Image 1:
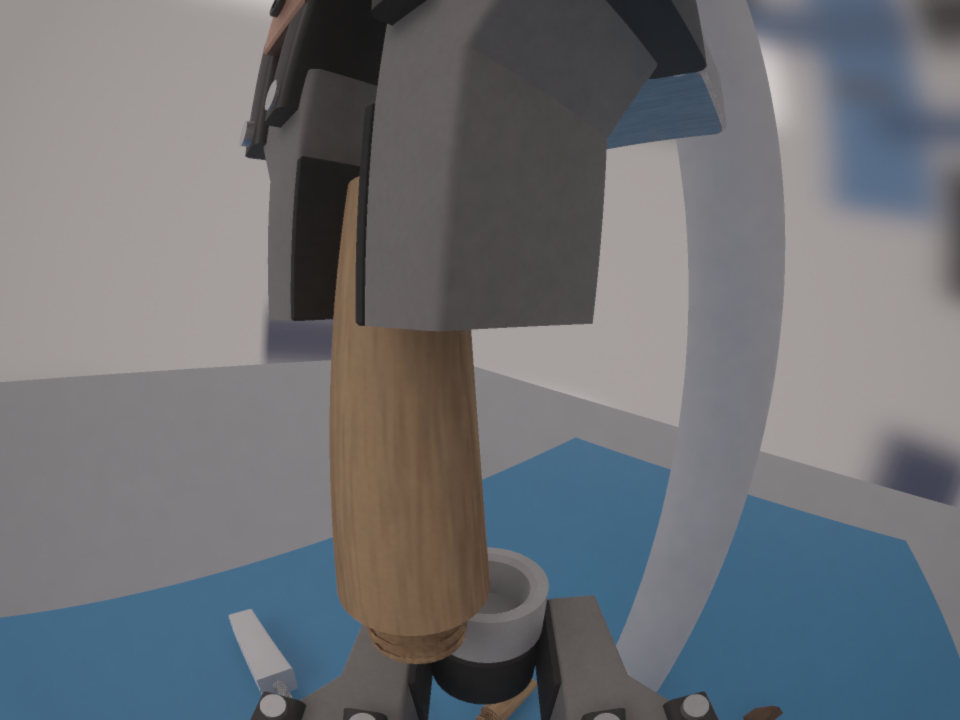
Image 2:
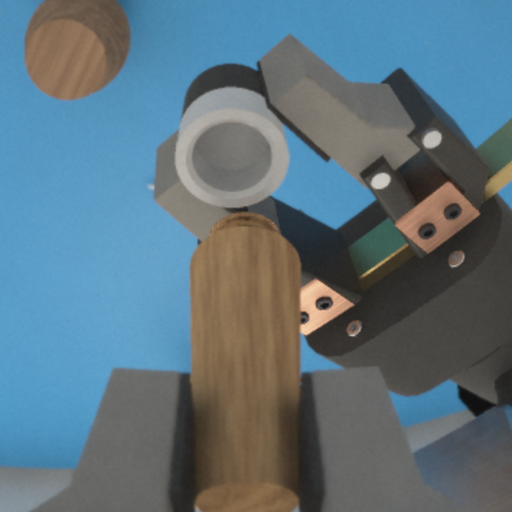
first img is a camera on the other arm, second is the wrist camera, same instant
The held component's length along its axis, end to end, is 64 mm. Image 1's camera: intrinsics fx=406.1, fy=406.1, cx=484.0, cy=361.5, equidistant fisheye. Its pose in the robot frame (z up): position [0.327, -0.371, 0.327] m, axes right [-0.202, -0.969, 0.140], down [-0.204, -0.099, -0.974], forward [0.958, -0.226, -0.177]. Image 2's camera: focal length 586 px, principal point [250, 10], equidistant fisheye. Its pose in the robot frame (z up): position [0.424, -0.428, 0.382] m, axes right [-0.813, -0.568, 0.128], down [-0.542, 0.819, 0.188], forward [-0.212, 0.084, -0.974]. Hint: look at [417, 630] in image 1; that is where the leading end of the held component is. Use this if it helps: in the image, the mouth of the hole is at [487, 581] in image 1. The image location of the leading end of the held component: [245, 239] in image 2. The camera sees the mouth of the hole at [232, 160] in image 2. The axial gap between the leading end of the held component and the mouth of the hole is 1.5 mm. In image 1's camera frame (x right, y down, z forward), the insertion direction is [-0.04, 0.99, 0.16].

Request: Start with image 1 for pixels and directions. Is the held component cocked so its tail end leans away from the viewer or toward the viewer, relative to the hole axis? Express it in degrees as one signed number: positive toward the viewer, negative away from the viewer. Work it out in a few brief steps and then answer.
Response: If it were straight, the held component would be seen about 43° from end-on
It's seen about 44° from end-on
Its tail end leans 44 - 43 = 1° away from the viewer, so its tip points toward the viewer
Final answer: -1
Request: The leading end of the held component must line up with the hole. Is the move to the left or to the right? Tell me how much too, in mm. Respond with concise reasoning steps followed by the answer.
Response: Tip at [417, 630], hole at [487, 581]
Gap along the axis ≈ 1.5 mm
Pushed straight in, it lands at [418, 636]
Its miss has a component of 69.0 px to the left
Scale that way ≈ 5.72 px/mm
Offset = 69.0 / 5.72 = 12.1 mm
Final answer: 12.1 mm right
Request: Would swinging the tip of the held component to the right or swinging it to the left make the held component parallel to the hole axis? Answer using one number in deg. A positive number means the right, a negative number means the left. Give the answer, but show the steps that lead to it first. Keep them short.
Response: Tip at [417, 630]
30 mm back along its center line: [405, 462]
If it were straight, that would be at [409, 464]
The difference has a component of 4.8 px to the left
At about 7.85 px/mm, that's 4.8 / 7.85 = 0.6 mm
Its tail end leans asin(0.6 / 30) = 1° that way, so its tip points to the right
Final answer: -1
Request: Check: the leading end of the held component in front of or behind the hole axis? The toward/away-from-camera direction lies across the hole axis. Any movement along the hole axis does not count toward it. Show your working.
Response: Image 1: tip at [417, 630], hole at [487, 581]
Image 2: tip at [245, 239], hole at [232, 160]
Let g be the gap along the axis, d the offset away from image 1's camera, and s the offset to the right in image 1
s ≈ -12.1 mm
In image 1 it looks -9.3 mm out along the axis: 0.77 g + 0.64 d + 0.06 s = -9.3
In image 2 it looks 17.5 mm out along the axis: 0.48 g - 0.61 d - 0.63 s = 17.5
Solving: g = 1.4 mm, d = -15.1 mm
Final answer: in front
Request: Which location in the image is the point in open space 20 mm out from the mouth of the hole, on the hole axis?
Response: [492, 491]
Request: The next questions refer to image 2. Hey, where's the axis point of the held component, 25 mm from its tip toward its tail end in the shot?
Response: [245, 318]
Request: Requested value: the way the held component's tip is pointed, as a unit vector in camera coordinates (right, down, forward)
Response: [-0.01, -0.25, 0.97]
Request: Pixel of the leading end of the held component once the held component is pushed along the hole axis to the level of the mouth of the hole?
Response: [244, 235]
